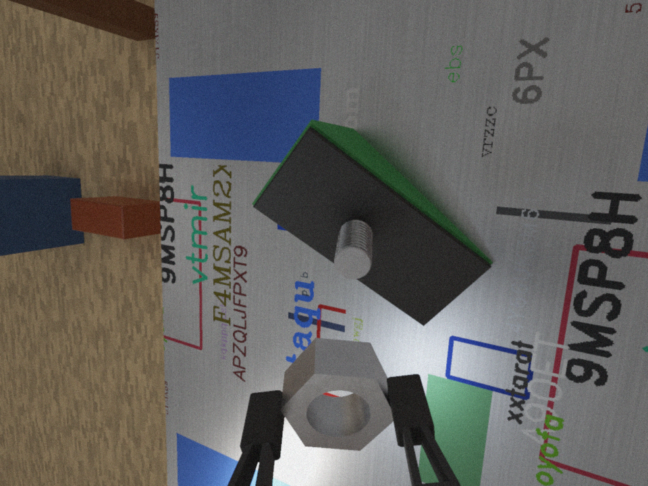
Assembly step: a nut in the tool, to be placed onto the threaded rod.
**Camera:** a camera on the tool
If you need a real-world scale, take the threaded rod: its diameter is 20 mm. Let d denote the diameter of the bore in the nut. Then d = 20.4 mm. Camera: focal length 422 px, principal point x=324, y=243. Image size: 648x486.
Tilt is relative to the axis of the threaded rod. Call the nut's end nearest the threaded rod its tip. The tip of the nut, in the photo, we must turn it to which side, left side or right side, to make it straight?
right
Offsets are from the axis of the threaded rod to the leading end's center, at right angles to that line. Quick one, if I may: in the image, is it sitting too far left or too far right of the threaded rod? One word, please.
left
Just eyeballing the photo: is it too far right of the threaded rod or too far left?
It's too far left.
